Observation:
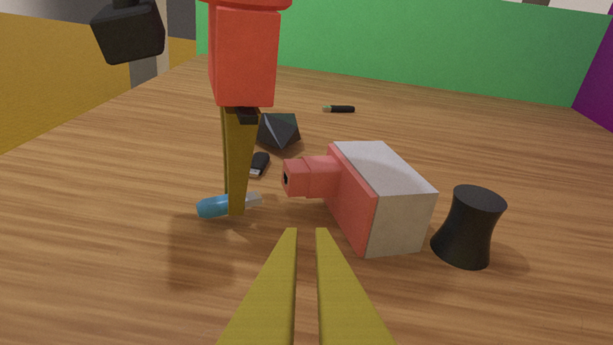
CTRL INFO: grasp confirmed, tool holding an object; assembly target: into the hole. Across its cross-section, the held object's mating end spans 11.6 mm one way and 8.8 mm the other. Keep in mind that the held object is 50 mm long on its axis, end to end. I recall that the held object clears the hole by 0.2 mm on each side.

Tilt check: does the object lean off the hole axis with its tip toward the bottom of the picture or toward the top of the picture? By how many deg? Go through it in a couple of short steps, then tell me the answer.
Tip at x=260, y=197
50 mm back along its center line: x=197, y=210
If it were straight, that would be at x=196, y=201
The difference has a component of 9.2 px toward the bottom of the picture
At about 1.31 px/mm, that's 9.2 / 1.31 = 7.0 mm
Its tail end leans asin(7.0 / 50) = 8° that way, so its tip points toward the top of the picture
=> 8° up
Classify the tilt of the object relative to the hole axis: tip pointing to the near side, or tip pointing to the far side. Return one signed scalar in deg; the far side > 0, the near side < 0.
3
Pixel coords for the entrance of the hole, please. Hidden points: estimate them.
x=285, y=178
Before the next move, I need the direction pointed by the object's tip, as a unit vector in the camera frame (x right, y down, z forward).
[0.92, -0.18, 0.36]
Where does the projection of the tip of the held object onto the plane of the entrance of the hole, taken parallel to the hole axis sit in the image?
x=284, y=195
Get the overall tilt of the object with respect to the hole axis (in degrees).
9
